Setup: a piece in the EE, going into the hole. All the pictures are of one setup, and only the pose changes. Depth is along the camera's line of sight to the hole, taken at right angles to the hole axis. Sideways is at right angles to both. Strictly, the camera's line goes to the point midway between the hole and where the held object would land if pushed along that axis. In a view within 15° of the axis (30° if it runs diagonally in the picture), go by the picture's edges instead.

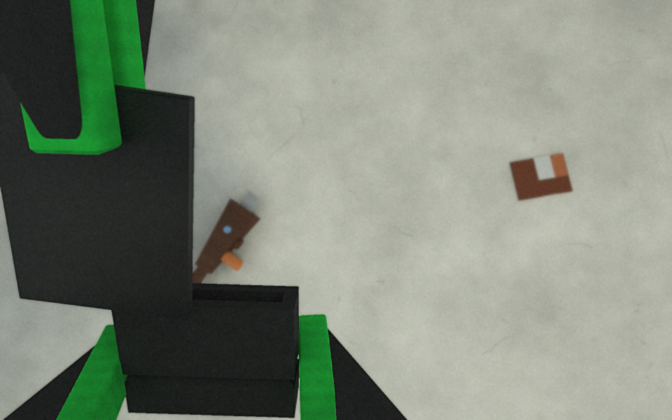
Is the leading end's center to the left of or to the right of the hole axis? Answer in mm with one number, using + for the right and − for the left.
-15
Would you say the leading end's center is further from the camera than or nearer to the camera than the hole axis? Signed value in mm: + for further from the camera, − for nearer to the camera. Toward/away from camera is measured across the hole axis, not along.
-4
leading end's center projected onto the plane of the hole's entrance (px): (111, 325)
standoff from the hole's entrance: 3 mm

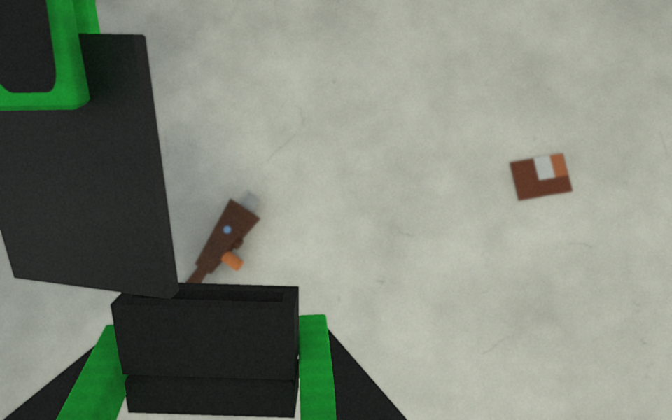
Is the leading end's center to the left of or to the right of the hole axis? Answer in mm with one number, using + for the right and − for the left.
-16
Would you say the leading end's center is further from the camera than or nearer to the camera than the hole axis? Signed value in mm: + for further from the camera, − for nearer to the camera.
-6
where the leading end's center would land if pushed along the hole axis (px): (104, 335)
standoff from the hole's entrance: 8 mm

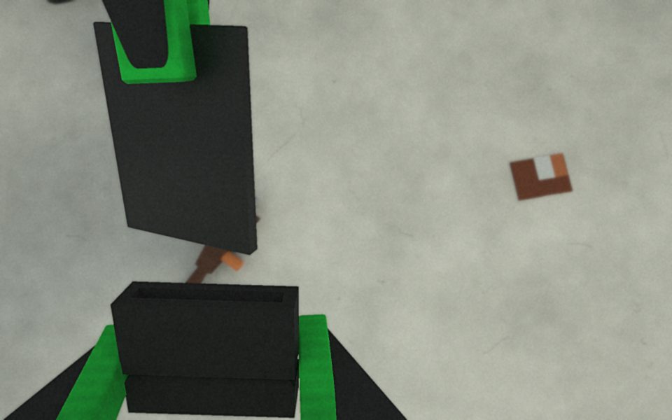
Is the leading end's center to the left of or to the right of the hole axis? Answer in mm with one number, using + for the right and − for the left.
-2
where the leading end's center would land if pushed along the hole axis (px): (194, 294)
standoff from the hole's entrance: 10 mm

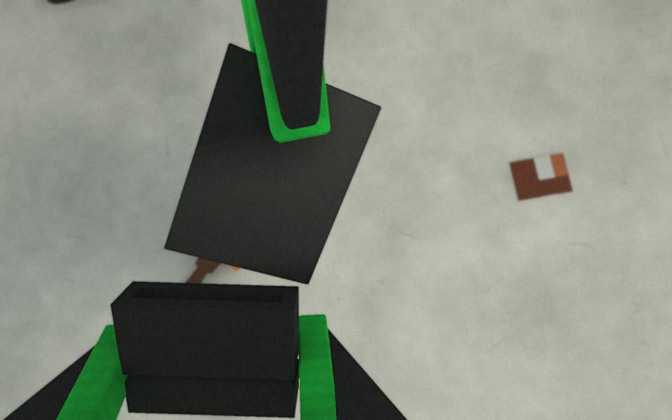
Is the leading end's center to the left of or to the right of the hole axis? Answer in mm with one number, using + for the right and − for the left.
5
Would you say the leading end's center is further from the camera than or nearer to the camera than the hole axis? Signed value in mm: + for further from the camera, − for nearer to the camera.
-2
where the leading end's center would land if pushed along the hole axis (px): (241, 297)
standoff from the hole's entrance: 6 mm

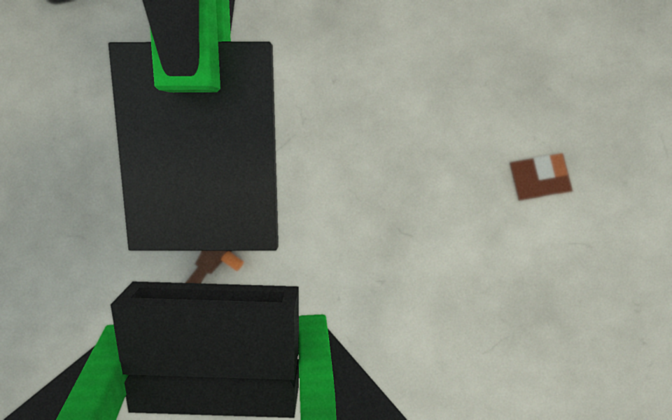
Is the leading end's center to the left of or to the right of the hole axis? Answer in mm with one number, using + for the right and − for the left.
0
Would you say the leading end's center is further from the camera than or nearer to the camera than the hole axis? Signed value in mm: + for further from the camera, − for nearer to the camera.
0
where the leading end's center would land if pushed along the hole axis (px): (208, 295)
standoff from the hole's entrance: 8 mm

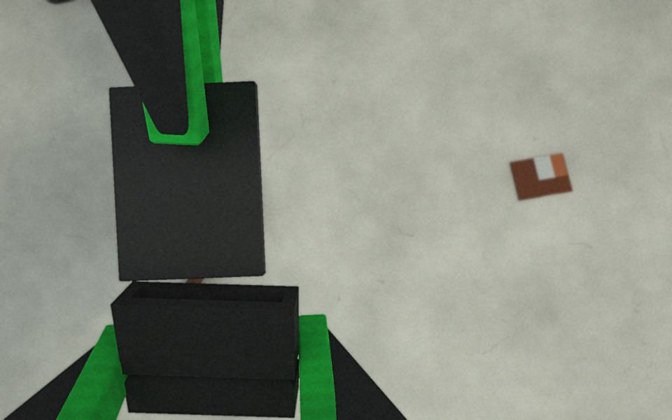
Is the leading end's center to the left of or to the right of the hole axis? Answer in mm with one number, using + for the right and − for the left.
-2
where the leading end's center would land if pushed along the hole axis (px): (194, 294)
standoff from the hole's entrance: 3 mm
